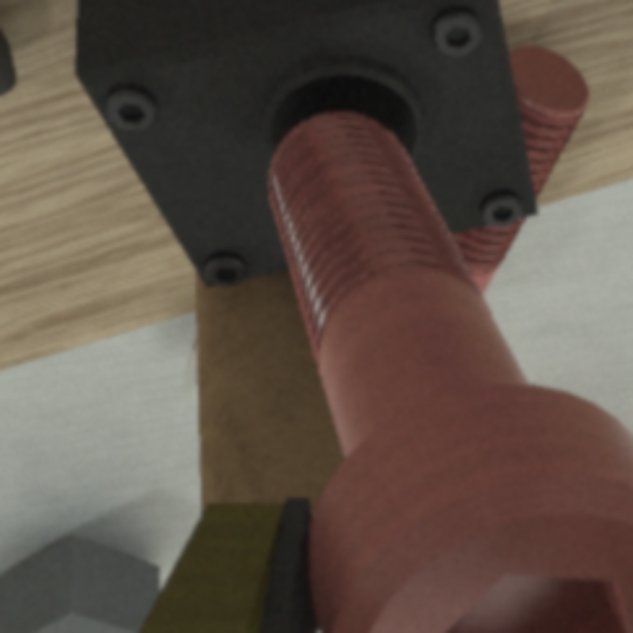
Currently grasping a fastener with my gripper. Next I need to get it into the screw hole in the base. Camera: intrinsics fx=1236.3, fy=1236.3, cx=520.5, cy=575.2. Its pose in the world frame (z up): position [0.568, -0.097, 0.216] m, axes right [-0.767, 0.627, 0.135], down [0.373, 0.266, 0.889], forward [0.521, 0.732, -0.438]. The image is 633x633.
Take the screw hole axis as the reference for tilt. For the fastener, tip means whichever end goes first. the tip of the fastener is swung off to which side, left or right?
left

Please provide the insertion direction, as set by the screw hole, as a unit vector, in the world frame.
[0.00, 0.00, -1.00]

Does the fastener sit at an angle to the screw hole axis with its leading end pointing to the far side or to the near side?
Far side

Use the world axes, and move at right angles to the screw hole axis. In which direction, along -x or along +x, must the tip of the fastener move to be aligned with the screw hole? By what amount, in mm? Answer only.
+x, 1 mm

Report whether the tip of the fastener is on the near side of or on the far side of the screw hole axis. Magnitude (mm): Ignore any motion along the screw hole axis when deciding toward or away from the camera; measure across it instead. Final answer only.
Near side, 2 mm

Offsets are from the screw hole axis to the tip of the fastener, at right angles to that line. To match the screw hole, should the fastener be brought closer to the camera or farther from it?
Farther

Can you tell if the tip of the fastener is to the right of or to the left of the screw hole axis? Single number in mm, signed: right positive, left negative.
-1

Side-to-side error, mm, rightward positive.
-1 mm

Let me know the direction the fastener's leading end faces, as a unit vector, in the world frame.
[0.36, 0.22, -0.91]

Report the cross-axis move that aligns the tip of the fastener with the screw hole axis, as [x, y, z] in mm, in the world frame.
[0.6, 2.6, 0.0]

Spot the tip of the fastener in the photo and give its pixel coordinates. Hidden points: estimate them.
[339, 182]

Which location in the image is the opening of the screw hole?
[344, 133]

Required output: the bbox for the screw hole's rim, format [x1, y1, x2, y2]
[270, 75, 416, 186]

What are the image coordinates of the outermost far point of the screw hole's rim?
[349, 186]

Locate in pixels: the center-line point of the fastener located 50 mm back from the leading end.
[411, 356]

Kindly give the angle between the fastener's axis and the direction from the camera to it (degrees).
22 deg

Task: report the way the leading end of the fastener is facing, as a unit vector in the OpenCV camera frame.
[-0.26, -0.61, 0.75]

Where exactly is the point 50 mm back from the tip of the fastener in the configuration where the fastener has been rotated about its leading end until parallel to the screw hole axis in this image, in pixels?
[369, 497]

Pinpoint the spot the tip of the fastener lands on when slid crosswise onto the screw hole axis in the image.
[350, 193]

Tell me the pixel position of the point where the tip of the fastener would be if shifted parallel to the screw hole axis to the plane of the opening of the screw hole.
[333, 121]

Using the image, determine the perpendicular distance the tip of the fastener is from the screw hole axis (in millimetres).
3 mm
